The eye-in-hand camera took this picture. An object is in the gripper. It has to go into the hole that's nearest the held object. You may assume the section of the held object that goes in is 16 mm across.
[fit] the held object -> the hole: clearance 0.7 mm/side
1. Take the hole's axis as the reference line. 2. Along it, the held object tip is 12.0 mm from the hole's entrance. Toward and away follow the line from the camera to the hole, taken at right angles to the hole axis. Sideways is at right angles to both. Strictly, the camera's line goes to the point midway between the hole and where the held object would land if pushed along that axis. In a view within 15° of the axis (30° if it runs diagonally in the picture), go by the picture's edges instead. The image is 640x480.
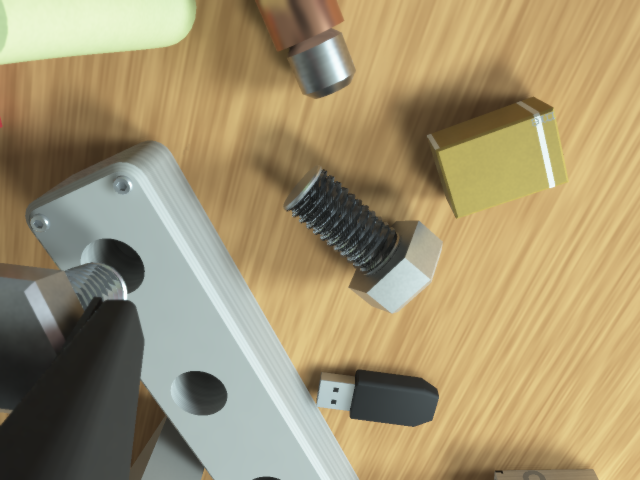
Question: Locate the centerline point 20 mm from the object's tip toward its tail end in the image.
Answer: x=54, y=313
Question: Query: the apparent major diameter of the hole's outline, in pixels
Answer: 67
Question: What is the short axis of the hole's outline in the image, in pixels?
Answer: 53
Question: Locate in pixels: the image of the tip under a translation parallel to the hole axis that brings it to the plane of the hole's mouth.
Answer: x=116, y=269
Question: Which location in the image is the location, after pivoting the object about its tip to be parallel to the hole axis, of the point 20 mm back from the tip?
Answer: x=59, y=338
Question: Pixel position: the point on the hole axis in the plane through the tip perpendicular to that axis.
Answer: x=94, y=289
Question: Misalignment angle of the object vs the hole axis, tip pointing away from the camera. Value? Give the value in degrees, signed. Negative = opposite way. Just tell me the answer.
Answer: 12
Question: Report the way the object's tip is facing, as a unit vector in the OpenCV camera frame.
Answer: [0.05, -0.15, 0.99]
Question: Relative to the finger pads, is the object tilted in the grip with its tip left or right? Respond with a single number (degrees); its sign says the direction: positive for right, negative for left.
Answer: 1
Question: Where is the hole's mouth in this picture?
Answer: x=112, y=267
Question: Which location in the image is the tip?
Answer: x=97, y=292
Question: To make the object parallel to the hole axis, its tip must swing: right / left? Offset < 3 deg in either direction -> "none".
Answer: left
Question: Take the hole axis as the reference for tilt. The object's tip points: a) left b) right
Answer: b
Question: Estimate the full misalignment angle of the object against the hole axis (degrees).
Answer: 17
